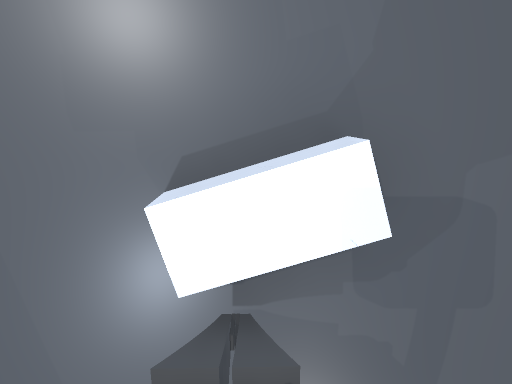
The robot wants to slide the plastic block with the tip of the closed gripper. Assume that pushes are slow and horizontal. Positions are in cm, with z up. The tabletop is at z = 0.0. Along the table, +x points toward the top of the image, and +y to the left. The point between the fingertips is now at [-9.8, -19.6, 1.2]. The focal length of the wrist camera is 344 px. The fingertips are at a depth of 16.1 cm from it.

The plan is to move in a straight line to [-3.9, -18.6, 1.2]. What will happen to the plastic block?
It slides, and turns clockwise by about 45° (seen from above).
